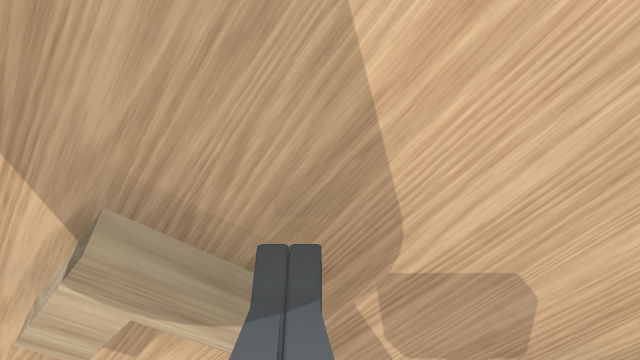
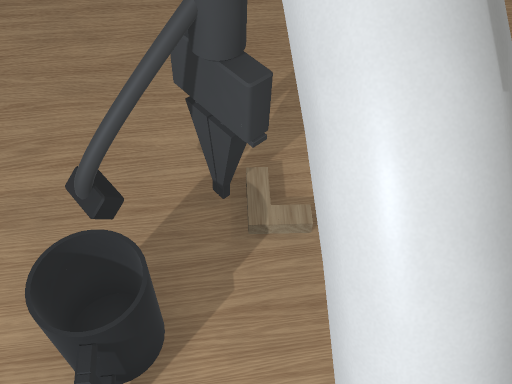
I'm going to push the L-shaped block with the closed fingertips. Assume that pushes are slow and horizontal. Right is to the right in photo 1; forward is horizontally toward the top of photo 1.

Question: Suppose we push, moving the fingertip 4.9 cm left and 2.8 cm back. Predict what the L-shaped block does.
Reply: It slides along with almost no turn.

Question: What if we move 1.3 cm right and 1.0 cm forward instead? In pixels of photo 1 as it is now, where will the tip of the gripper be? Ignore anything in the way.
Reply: [337, 232]
